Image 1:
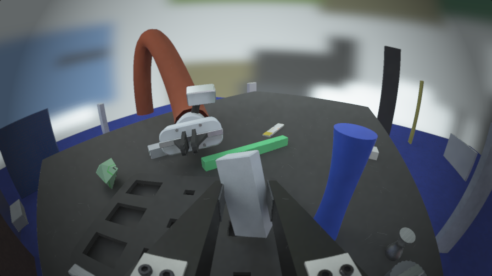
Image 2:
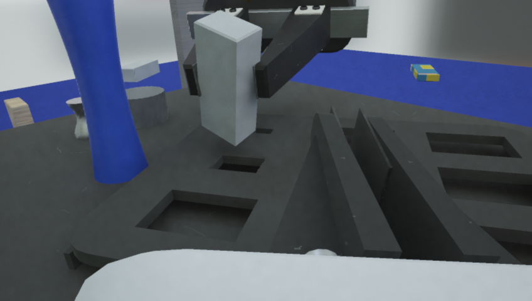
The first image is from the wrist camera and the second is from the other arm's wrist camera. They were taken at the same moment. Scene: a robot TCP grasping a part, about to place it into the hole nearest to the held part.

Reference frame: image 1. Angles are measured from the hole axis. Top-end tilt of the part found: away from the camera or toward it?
The top end is tilted 18° away from the camera.
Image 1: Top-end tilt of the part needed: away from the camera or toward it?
The top end needs tilting 18° toward the camera.
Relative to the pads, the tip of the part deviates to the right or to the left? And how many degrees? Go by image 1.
Right, 12°
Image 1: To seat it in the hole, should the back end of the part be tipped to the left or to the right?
right
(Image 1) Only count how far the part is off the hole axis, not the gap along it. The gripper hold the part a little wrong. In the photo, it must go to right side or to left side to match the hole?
Left side
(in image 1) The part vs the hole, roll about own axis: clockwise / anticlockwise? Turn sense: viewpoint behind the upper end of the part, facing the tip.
Clockwise
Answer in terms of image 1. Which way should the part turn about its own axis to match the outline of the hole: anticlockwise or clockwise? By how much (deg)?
Anticlockwise, 21°
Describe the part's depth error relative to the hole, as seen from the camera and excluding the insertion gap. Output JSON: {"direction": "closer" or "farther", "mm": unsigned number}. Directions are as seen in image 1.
{"direction": "closer", "mm": 13}
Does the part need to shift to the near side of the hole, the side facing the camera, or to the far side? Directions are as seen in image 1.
far
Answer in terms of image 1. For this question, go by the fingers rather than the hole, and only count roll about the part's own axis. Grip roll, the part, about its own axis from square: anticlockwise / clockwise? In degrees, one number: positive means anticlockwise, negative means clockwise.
-23
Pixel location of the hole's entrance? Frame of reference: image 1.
[242, 228]
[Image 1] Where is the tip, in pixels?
[254, 231]
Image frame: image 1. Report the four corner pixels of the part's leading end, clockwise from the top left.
[244, 225], [271, 225], [265, 237], [236, 235]
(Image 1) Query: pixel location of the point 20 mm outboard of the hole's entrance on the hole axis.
[242, 213]
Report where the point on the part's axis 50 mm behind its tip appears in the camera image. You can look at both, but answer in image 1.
[240, 171]
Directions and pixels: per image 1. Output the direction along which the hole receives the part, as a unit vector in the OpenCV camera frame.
[0.00, 0.93, 0.38]
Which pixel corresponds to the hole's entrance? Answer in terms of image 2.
[238, 162]
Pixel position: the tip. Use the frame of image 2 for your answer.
[228, 129]
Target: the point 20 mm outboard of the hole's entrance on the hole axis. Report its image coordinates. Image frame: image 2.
[235, 128]
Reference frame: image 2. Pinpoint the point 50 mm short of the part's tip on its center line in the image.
[228, 49]
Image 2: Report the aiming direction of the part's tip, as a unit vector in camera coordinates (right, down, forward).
[-0.07, 0.70, 0.71]
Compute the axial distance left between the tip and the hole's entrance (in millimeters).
14 mm
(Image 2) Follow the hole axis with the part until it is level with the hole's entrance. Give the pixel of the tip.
[230, 151]
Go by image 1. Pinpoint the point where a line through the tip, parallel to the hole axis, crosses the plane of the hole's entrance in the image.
[253, 240]
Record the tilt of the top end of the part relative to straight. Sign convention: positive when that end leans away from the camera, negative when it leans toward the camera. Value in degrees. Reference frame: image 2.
-22°
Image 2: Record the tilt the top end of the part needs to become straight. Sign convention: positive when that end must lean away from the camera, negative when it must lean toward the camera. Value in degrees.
22°
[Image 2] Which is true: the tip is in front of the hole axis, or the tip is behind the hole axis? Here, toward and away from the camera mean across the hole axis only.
Behind
